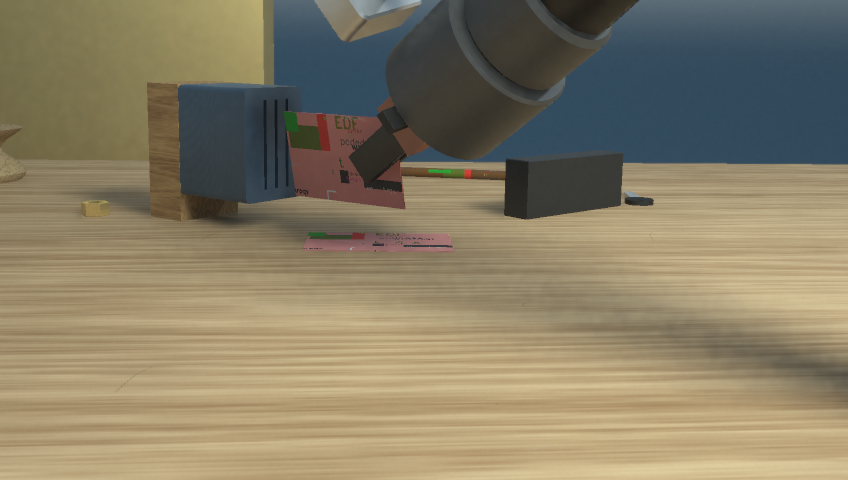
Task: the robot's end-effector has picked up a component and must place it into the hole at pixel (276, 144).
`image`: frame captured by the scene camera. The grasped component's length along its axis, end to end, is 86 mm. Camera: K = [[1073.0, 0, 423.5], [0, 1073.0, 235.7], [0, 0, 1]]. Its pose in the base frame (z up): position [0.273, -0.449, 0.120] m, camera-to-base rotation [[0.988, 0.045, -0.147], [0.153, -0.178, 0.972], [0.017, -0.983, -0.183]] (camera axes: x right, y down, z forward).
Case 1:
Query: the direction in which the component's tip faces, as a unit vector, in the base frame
[-0.89, 0.46, -0.01]

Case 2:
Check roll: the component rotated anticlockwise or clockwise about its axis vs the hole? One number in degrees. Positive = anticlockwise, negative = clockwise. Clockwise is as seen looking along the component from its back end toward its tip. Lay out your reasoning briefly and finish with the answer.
Across its tip, its midline runs from (284, 113) to (296, 193)
Matched to the hole, that would run from (289, 112) to (290, 194)
So it's rolled about 11° anticlockwise
Final answer: +11

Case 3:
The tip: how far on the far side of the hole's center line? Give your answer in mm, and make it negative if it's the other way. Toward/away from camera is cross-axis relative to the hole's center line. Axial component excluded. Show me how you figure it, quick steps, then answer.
Tip at (290, 153), hole at (276, 144)
Gap along the axis ≈ 11.1 mm
Pushed straight in, it lands at (277, 152)
Its miss has a component of 1.8 px further from the camera
Scale that way ≈ 1.12 px/mm
Offset = 1.8 / 1.12 = 1.6 mm
Final answer: +1.6

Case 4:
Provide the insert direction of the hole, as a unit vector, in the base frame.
[-0.89, 0.46, 0.00]

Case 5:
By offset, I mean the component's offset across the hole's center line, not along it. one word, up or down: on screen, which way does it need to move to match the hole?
up

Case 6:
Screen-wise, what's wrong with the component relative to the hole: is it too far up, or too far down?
It's too far down on the screen.

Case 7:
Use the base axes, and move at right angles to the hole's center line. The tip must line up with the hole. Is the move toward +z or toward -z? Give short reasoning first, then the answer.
Move toward the bottom of the picture ≈ -5.2 mm, along [-0.07, -0.13, -0.99]
Move further from the camera ≈ -1.6 mm, along [0.46, 0.88, -0.14]
z: -5.2 × -0.99 + -1.6 × -0.14 = 5.4 mm
Final answer: +z
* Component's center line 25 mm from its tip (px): (320, 156)
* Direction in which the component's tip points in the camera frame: [-0.81, -0.12, 0.58]
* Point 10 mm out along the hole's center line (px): (287, 145)
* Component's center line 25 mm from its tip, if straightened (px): (320, 157)
